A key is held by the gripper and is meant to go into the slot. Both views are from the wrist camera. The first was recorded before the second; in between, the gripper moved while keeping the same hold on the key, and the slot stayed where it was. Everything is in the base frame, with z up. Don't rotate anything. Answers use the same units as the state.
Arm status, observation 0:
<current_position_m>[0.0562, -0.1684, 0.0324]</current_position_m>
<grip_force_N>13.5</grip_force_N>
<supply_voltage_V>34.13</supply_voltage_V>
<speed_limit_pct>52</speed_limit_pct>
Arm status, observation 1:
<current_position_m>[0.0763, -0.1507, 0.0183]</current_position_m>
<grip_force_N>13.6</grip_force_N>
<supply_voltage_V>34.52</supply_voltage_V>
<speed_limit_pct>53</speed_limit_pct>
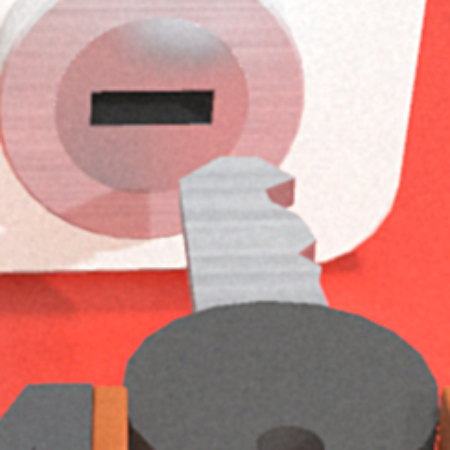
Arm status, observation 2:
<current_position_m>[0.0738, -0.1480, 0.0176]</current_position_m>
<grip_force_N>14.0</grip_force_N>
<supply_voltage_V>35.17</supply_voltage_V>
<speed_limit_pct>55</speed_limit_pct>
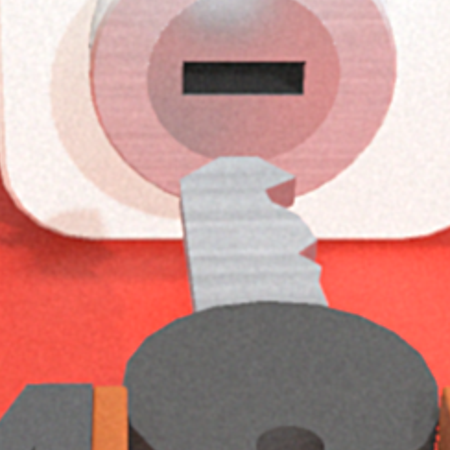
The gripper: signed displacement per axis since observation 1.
[-0.0025, 0.0027, -0.0007]
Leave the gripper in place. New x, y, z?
[0.0738, -0.1480, 0.0176]
